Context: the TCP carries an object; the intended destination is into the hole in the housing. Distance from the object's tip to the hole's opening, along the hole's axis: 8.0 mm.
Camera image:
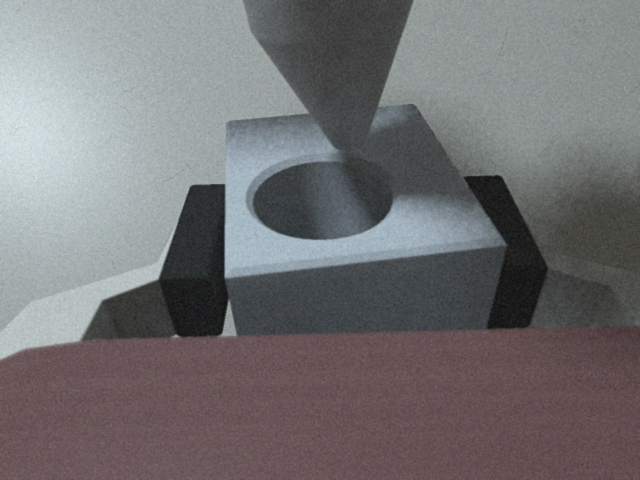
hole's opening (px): [322, 191]
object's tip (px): [349, 141]
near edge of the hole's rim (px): [321, 235]
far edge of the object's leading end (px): [348, 132]
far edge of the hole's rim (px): [323, 156]
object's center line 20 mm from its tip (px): [332, 27]
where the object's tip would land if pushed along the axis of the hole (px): [349, 179]
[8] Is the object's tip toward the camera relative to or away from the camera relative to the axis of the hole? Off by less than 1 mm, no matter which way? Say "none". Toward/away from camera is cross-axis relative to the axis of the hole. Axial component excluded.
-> away
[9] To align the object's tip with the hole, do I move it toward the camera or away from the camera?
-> toward
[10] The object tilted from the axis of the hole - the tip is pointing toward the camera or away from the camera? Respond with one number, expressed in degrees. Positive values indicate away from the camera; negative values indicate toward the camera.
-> 0.9
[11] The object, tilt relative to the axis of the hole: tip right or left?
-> right
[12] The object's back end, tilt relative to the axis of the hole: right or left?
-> left
